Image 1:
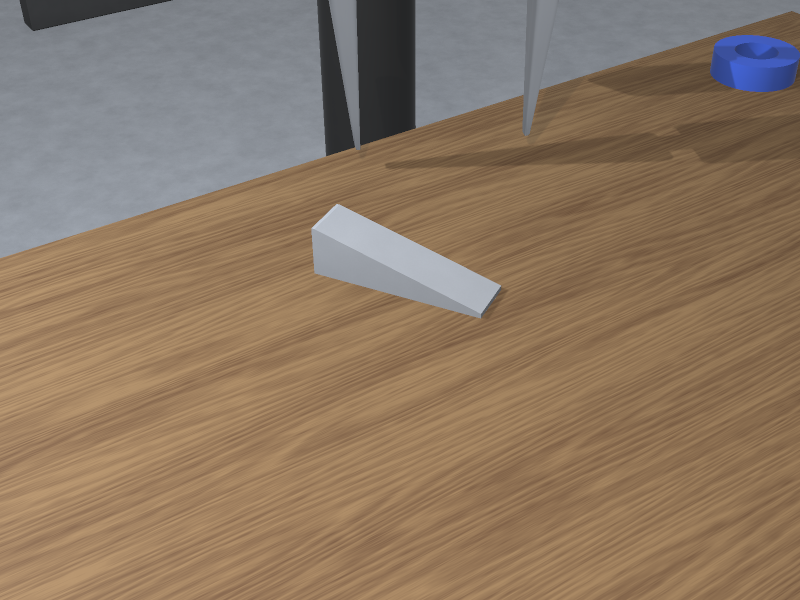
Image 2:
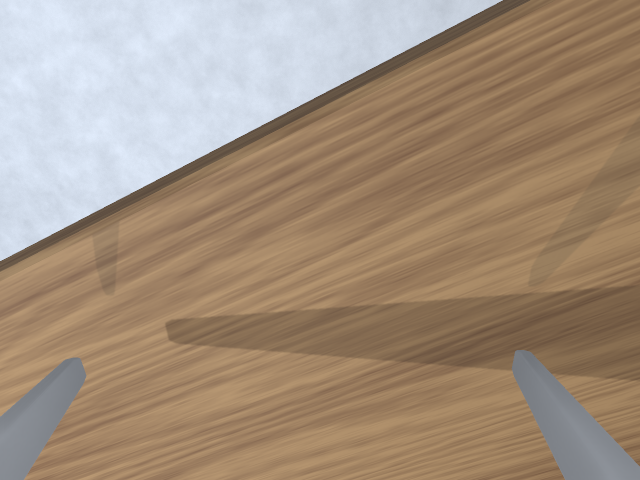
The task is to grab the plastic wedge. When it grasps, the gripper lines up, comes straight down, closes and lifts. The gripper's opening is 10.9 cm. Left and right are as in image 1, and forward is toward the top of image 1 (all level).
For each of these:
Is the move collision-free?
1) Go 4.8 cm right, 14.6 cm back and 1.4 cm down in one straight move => No
